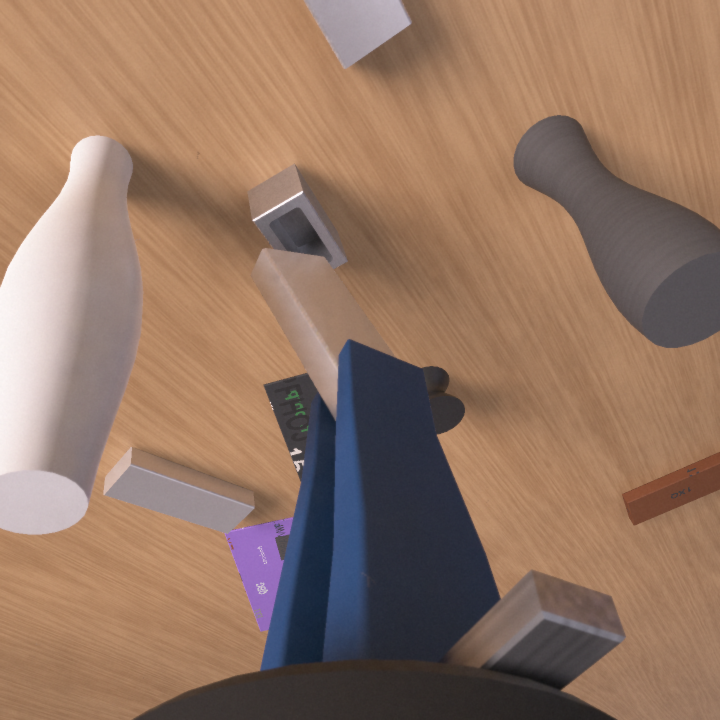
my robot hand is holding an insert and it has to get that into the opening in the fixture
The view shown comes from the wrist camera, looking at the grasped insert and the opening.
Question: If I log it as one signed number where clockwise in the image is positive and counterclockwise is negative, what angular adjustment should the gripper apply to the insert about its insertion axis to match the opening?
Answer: 36°

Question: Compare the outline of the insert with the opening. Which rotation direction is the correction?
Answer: Clockwise

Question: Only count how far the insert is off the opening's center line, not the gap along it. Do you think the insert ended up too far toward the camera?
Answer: Yes

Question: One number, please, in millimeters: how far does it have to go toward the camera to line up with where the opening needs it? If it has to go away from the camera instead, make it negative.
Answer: -1.1 mm

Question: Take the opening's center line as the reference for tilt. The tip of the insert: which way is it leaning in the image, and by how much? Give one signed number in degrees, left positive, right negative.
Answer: 14°

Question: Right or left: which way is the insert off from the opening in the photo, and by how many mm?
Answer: Left, 5.9 mm

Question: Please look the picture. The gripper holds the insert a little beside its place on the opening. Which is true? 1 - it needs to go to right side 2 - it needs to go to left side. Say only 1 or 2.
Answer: 1

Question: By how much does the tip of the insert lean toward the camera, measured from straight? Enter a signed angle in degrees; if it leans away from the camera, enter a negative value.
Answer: 10°

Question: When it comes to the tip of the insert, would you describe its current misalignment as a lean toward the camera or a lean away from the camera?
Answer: Toward

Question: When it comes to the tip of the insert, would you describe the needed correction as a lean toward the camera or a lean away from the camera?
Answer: Away
